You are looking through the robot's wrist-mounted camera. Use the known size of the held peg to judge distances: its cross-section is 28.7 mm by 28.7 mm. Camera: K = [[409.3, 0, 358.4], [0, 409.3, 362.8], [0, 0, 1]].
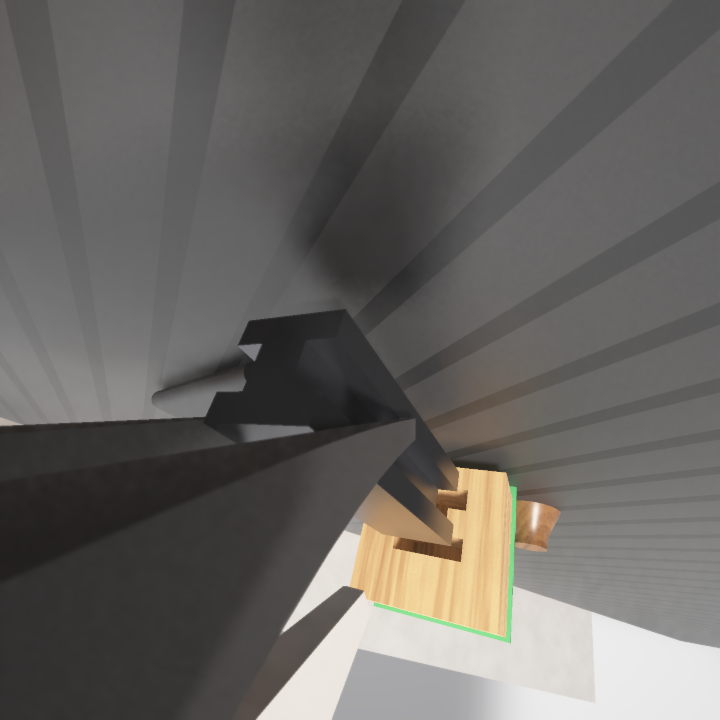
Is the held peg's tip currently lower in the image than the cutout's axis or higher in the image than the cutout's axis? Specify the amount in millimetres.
1.6 mm higher
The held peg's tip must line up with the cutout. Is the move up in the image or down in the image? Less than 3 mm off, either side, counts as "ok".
ok
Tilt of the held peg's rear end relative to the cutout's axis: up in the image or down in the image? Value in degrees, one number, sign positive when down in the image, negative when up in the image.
-1
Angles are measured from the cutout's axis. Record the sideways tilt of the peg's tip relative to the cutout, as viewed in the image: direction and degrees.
Right, 4°
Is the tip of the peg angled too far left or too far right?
Too far right
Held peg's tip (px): (420, 503)
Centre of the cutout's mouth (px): (430, 519)
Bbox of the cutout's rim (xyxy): [394, 482, 467, 561]
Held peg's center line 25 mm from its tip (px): (399, 483)
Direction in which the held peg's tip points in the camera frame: [0.42, 0.54, 0.73]
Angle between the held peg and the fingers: 33°
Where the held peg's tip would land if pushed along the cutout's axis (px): (431, 515)
